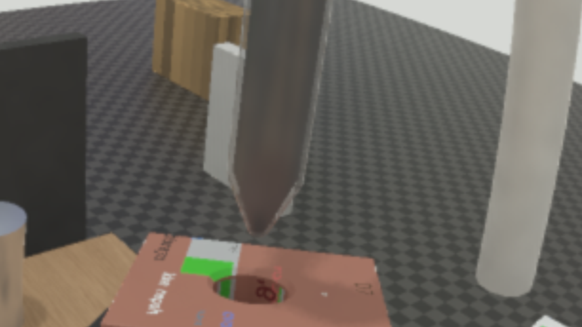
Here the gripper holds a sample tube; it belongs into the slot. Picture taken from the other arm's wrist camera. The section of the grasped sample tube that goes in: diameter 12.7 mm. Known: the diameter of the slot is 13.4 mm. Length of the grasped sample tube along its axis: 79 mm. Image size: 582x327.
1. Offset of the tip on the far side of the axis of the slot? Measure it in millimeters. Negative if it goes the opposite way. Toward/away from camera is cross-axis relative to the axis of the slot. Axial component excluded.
+1.6
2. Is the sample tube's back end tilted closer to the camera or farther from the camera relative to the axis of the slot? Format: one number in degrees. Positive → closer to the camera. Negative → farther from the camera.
+15.7
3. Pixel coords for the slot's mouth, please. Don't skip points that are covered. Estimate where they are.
[251, 284]
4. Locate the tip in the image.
[257, 232]
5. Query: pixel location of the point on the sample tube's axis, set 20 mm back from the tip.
[271, 129]
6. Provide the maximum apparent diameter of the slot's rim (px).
76
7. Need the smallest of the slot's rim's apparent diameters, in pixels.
31
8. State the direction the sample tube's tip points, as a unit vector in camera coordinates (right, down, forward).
[-0.10, 0.83, 0.55]
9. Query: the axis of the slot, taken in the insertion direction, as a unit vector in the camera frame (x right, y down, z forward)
[-0.10, 0.95, 0.30]
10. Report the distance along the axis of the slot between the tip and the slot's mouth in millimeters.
9.2 mm
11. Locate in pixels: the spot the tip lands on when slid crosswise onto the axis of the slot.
[256, 235]
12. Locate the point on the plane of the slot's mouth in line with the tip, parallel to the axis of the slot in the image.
[252, 281]
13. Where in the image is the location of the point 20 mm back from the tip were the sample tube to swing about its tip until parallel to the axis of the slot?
[270, 118]
